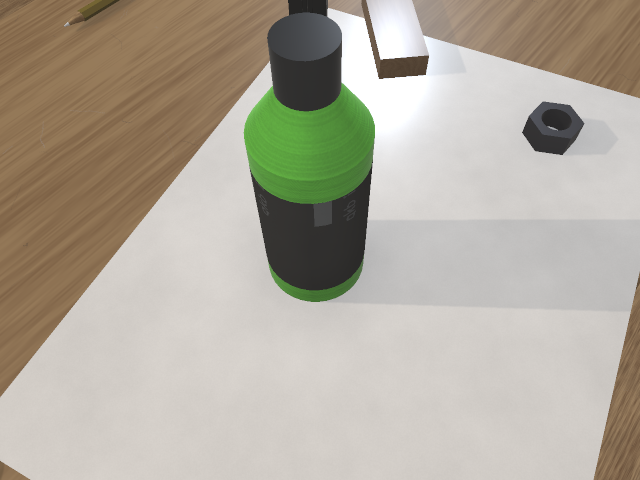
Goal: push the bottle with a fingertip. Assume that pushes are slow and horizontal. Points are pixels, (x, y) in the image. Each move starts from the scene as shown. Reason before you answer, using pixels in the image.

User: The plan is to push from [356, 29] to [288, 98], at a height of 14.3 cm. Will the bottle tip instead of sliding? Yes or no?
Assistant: Center of mass: [312, 192]
The push is 14.3 cm up, and the edge of the base is 2.9 cm past the center of mass.
Tipping takes table friction over about 0.2, and most tables have more.
Answer: Yes

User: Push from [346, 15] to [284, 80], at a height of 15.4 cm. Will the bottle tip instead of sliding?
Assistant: Center of mass: [312, 192]
The push is 15.4 cm up, and the edge of the base is 2.9 cm past the center of mass.
Tipping takes table friction over about 0.2, and most tables have more.
Answer: Yes
